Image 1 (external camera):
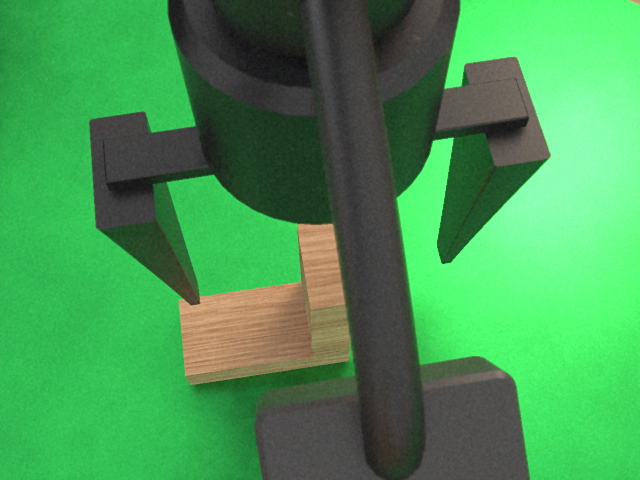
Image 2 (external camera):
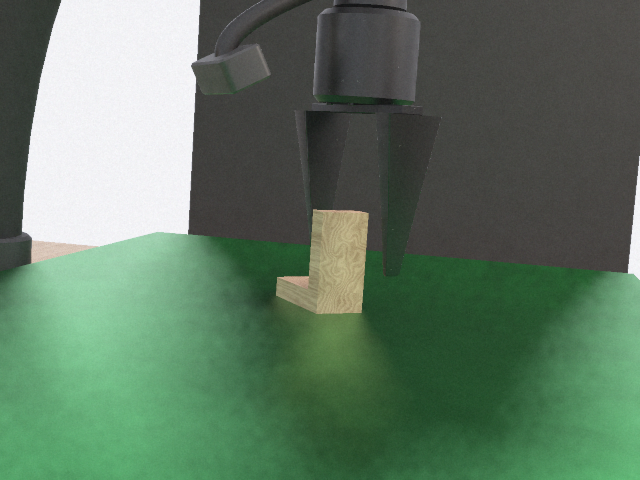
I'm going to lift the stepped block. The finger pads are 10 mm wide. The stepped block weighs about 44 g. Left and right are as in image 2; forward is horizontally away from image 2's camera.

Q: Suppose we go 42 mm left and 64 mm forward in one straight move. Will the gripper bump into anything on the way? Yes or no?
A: Yes
